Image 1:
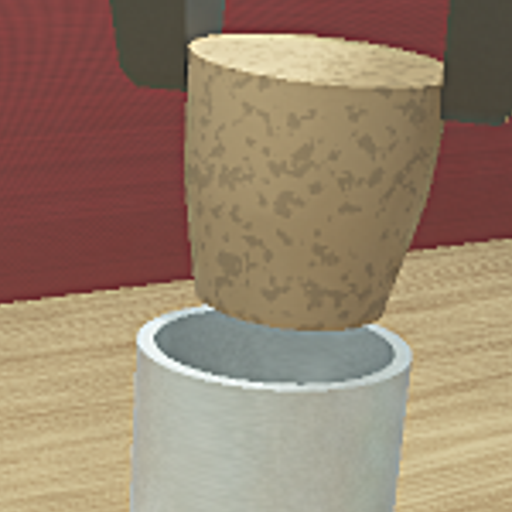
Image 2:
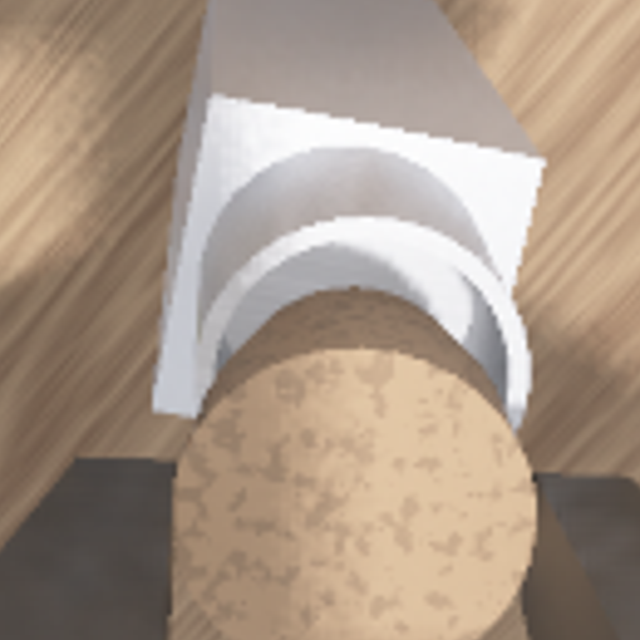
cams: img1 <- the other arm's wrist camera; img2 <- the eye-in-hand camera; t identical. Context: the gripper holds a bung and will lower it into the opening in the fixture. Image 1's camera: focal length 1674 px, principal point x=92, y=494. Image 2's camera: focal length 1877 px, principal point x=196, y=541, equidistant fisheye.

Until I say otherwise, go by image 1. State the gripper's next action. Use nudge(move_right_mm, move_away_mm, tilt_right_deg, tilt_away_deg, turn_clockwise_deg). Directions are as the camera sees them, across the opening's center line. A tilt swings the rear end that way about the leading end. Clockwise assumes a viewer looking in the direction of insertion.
nudge(-1.2, 0.5, -3, 1, 0)
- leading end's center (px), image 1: x=289, y=299
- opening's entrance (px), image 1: x=273, y=343
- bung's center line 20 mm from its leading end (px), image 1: x=315, y=105
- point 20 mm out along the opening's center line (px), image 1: x=289, y=153
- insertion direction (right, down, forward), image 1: [-0.03, 0.92, 0.40]
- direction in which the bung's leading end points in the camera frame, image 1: [-0.08, 0.90, 0.42]
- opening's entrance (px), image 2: x=362, y=380
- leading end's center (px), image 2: x=351, y=399
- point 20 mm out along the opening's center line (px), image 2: x=380, y=473
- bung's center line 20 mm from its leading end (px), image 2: x=353, y=496
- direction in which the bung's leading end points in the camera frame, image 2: [0.07, -0.42, 0.90]
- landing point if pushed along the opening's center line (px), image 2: x=347, y=378
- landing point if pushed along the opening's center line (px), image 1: x=285, y=346
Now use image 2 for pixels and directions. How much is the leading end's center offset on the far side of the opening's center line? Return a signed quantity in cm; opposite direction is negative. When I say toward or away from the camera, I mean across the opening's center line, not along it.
0.0
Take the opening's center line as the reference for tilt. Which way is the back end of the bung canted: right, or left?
It's canted left.
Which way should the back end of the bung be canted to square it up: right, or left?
It should be canted right.
